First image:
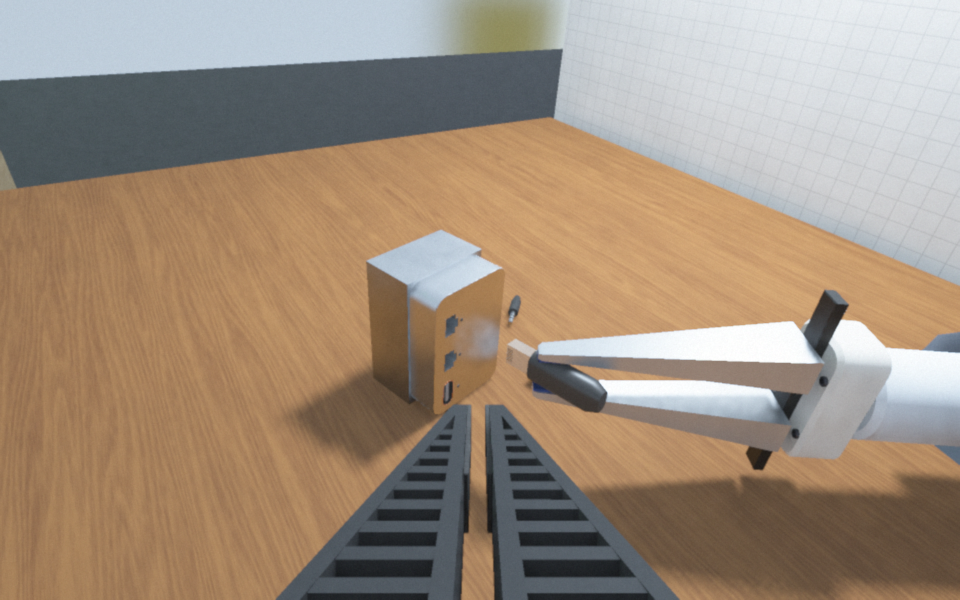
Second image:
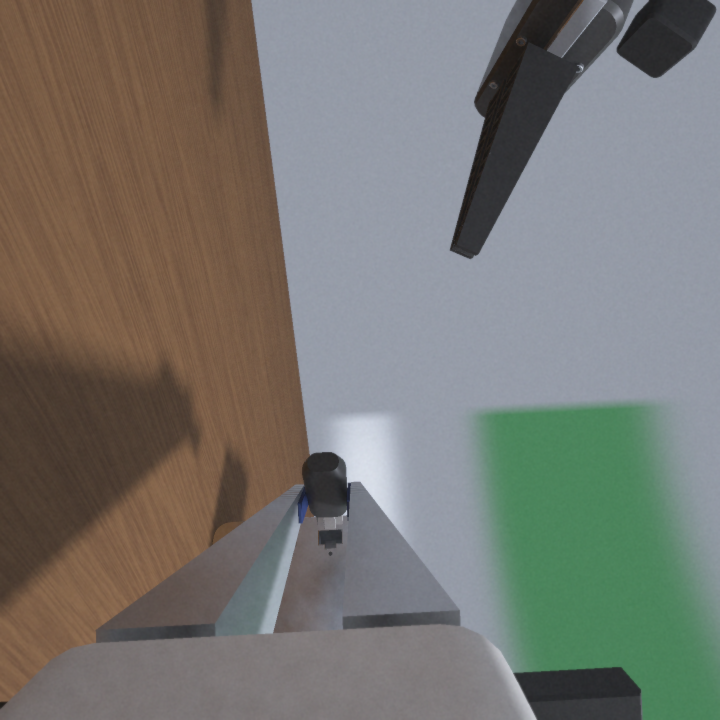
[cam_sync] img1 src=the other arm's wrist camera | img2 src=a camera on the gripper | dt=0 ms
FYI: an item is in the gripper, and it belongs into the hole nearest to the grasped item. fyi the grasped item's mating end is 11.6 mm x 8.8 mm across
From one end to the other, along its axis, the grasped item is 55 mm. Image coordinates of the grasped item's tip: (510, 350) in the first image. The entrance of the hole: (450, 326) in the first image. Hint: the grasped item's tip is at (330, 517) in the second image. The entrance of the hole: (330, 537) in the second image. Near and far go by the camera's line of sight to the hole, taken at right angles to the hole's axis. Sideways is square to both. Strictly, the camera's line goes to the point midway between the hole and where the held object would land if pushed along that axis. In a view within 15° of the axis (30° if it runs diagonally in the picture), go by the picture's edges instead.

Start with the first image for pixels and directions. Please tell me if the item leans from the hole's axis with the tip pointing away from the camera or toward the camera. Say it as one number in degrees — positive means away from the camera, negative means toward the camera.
0.3
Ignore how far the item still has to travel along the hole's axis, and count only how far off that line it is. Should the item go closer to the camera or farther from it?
Closer
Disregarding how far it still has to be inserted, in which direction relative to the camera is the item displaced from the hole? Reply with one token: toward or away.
away
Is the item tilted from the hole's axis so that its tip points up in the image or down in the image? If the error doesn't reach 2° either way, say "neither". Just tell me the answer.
neither
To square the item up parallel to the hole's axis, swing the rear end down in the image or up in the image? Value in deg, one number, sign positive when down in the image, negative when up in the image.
0.8
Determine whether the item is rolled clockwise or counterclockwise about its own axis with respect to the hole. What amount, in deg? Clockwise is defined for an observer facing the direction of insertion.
clockwise, 0.5°
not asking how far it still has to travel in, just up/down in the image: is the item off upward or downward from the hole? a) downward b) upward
b
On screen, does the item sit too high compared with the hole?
Yes
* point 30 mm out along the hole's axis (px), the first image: (491, 350)
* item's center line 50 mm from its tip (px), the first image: (593, 397)
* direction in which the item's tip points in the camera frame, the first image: [-0.75, -0.39, 0.54]
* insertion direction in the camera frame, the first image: [-0.74, -0.40, 0.53]
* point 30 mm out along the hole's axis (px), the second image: (326, 515)
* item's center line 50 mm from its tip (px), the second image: (323, 467)
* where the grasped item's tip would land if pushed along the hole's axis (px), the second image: (335, 545)
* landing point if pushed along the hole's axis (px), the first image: (456, 319)
